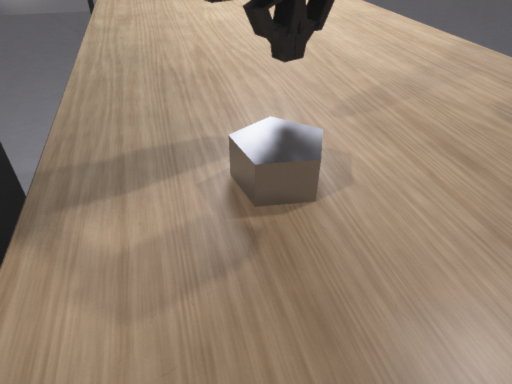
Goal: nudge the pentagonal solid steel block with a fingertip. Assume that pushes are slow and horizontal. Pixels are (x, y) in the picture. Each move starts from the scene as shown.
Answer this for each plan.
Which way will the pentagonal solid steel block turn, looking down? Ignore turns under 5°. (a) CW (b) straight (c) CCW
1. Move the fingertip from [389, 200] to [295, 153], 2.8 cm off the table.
b
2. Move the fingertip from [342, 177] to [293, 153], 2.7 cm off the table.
b
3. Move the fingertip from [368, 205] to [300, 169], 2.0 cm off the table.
b
